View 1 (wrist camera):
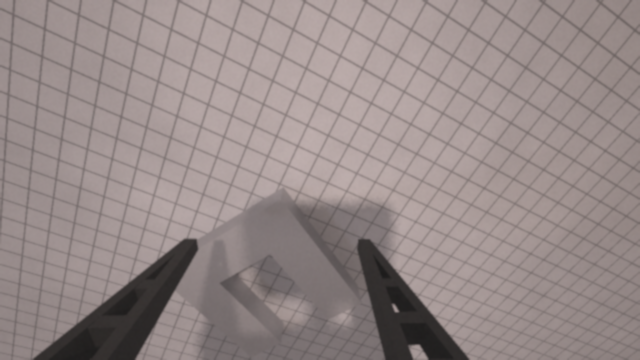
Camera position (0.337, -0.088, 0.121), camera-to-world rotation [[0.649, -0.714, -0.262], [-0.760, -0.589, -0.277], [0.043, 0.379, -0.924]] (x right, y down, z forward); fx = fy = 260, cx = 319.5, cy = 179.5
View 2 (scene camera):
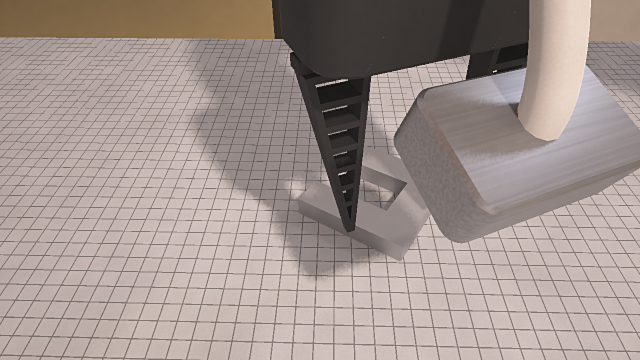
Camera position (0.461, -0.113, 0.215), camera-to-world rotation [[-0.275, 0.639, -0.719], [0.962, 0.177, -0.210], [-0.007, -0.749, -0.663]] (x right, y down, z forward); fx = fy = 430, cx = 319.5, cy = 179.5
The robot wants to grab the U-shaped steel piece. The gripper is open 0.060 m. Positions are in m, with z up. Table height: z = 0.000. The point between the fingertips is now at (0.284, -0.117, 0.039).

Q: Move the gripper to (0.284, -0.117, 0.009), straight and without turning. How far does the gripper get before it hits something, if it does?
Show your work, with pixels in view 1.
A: Path of the gripper's tip: (278, 244) to (285, 206)
Height above the table: 0.039 m to 0.009 m
Nothing is in the way.
Answer: All the way

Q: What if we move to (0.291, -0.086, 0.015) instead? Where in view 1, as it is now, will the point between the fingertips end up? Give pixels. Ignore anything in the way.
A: (235, 160)

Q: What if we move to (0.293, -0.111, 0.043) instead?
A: (278, 224)

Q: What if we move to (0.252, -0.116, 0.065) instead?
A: (205, 355)

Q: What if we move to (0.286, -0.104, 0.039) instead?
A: (253, 222)

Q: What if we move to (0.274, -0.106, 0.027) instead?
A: (245, 228)
